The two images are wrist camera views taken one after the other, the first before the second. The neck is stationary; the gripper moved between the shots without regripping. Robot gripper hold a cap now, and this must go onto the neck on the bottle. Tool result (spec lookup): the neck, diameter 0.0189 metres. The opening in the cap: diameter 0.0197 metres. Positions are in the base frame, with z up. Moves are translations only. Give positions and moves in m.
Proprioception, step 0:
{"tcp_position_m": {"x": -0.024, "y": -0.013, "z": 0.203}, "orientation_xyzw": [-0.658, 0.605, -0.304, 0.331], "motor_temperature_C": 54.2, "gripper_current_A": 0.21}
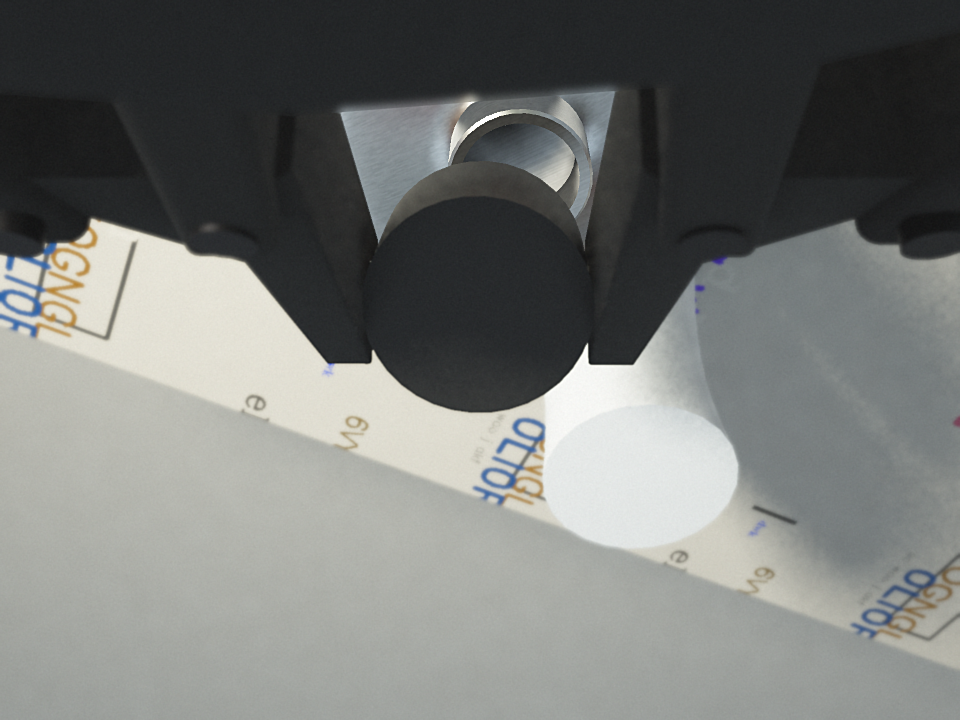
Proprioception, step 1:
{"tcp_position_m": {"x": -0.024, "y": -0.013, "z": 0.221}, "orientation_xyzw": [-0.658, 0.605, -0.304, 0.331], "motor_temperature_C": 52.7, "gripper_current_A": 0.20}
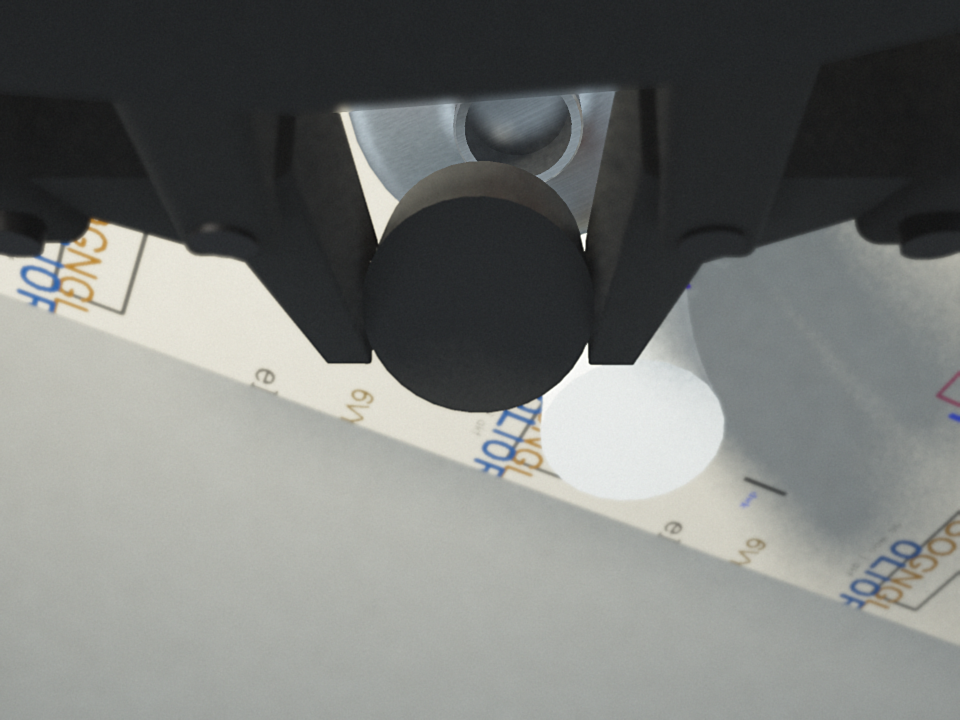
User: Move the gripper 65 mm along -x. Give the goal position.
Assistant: {"x": -0.089, "y": -0.013, "z": 0.221}

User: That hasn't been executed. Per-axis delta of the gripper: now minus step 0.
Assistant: {"x": 0.000, "y": 0.000, "z": 0.018}

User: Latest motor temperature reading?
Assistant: 52.7 C
